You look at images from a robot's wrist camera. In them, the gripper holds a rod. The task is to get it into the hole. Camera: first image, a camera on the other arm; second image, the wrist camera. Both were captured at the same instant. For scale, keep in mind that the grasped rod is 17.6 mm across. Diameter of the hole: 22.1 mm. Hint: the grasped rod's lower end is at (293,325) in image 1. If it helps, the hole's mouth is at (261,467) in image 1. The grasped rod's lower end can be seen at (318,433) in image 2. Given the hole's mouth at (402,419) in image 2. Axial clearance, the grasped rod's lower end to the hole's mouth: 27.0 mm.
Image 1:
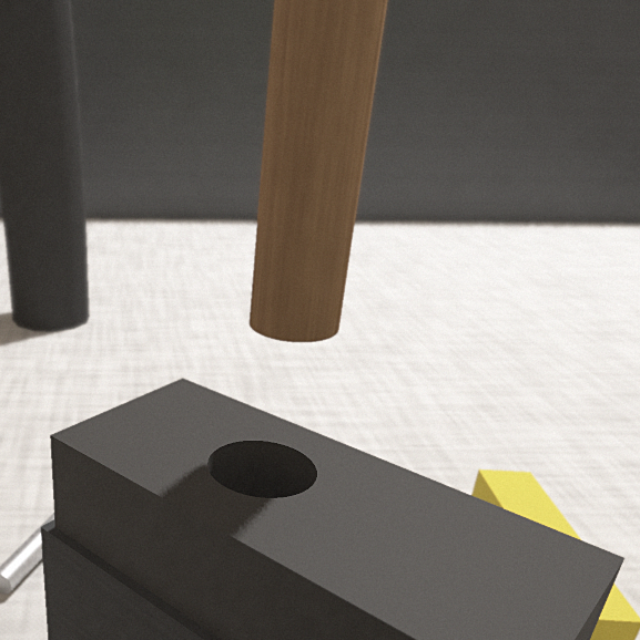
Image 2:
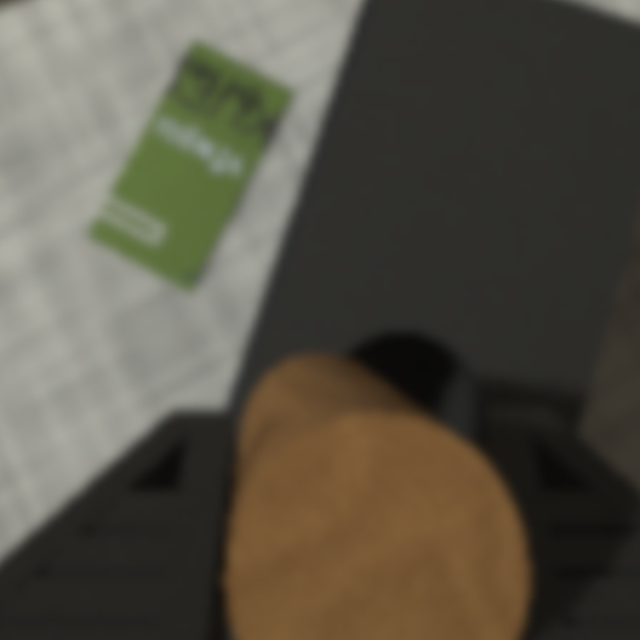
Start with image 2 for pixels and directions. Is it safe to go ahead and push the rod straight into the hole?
Not yet. Shift the rod 11.2 mm right. Then push it straight in.

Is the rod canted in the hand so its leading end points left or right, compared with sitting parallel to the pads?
Left
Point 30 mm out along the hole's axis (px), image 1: (277,328)
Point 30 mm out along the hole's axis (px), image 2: (416,438)
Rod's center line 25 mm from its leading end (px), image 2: (327,454)
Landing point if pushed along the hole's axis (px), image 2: (317,417)
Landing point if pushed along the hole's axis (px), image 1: (279,443)

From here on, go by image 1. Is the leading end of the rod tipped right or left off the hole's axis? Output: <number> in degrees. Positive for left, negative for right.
-1
